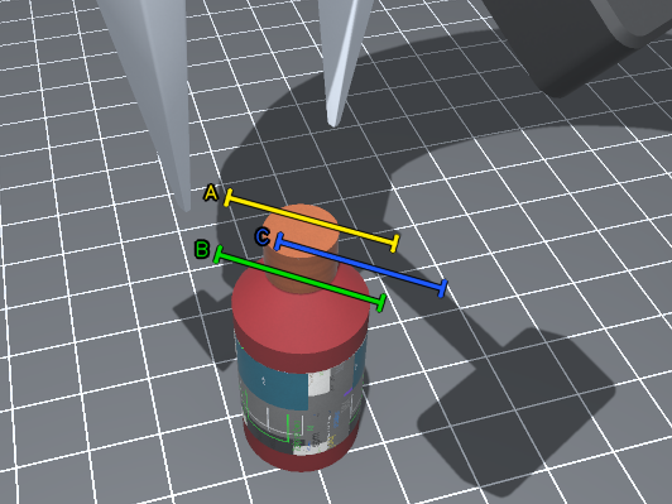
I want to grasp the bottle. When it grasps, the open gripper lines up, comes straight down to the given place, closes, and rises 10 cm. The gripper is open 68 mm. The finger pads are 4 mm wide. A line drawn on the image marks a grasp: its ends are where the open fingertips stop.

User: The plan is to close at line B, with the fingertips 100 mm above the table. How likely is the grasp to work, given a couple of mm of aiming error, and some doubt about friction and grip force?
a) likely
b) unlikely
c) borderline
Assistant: a
